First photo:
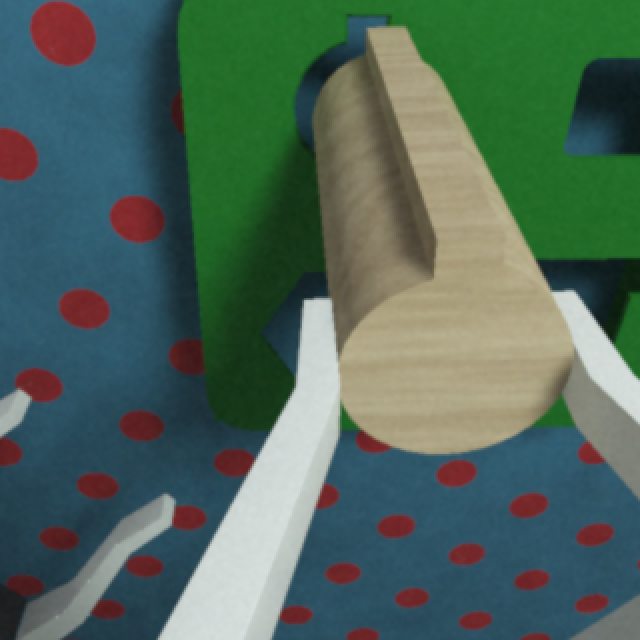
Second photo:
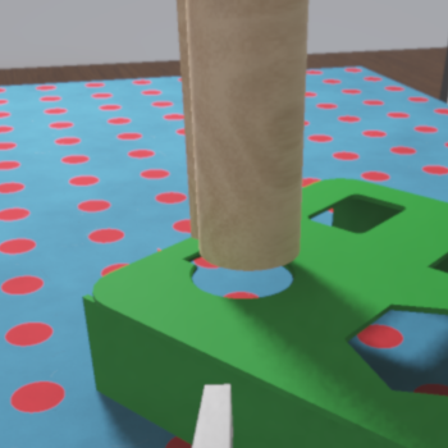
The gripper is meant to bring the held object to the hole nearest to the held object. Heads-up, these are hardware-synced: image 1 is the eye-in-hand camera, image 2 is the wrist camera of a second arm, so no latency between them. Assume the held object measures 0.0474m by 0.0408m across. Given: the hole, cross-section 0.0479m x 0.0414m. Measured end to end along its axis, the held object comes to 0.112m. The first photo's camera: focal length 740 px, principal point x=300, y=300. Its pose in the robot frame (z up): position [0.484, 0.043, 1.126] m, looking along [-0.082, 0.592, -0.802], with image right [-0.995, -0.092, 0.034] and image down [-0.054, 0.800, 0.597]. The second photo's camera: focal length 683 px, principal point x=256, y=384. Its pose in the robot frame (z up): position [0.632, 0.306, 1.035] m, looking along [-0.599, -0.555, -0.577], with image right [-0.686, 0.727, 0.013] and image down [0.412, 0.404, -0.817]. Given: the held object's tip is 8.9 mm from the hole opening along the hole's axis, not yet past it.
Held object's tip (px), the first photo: x=381, y=120
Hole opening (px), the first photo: x=362, y=110
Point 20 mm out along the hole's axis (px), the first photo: x=369, y=137
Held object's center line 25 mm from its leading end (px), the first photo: x=392, y=157
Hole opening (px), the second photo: x=242, y=273
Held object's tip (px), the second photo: x=249, y=248
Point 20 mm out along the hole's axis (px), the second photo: x=242, y=226
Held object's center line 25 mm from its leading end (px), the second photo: x=249, y=188
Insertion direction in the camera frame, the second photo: [-0.01, 0.82, 0.58]
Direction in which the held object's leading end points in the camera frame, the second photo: [0.00, 0.82, 0.58]
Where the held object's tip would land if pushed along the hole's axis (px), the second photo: x=249, y=268
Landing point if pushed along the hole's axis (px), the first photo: x=378, y=109
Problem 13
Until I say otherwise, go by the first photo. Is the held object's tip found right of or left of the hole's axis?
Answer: Right
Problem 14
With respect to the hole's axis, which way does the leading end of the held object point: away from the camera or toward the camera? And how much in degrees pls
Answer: Away, 1°
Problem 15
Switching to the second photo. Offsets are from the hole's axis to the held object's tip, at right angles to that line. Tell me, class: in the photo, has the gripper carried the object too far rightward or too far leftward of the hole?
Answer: It has carried it too far rightward.
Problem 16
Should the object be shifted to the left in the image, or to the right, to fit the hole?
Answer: It should be shifted to the left.
